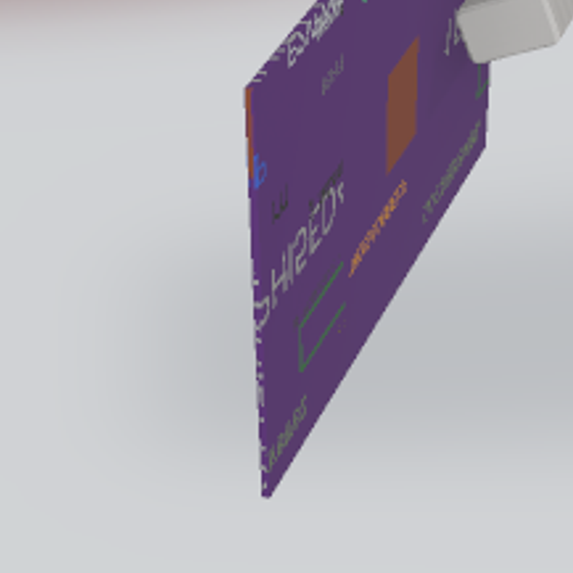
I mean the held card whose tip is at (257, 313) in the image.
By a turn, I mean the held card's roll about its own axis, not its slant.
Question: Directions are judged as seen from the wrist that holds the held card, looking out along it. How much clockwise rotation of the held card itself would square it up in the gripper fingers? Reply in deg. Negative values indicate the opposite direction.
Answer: 20
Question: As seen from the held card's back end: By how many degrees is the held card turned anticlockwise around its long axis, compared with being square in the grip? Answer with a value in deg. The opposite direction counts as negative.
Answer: 20
